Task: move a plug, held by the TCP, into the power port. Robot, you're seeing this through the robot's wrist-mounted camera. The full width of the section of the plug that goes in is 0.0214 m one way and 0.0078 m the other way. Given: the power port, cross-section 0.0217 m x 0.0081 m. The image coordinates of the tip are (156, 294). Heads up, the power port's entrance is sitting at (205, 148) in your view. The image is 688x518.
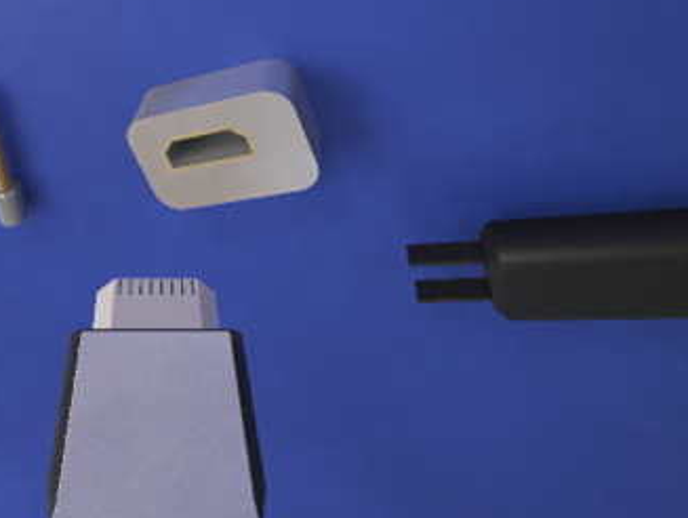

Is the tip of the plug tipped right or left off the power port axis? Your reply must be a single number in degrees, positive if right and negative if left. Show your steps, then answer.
Tip at (156, 294)
10 mm back along its center line: (156, 339)
If it were straight, that would be at (141, 342)
The difference has a component of 13.3 px right
At about 5.97 px/mm, that's 13.3 / 5.97 = 2.2 mm
Its rear end leans asin(2.2 / 10) = 13° that way, so its tip points left
=> -13

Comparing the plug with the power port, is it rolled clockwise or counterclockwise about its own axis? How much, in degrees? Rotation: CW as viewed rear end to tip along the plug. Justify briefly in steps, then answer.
Across its tip, its midline runs from (97, 294) to (214, 294)
Matched to the power port, that would run from (103, 312) to (210, 276)
So it's rolled about 24° clockwise
=> 24° clockwise

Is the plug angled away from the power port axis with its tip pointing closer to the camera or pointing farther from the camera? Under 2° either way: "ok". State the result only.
Farther

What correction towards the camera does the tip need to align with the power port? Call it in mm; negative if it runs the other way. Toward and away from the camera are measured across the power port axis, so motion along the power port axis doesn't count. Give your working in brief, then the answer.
Tip at (156, 294), power port at (205, 148)
Gap along the axis ≈ 46.1 mm
Pushed straight in, it lands at (203, 142)
Its miss has a component of 4.8 px closer to the camera
Scale that way ≈ 3.21 px/mm
Offset = 4.8 / 3.21 = 1.5 mm
=> -1.5
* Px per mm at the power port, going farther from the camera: 3.2
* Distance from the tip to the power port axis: 1.8 mm
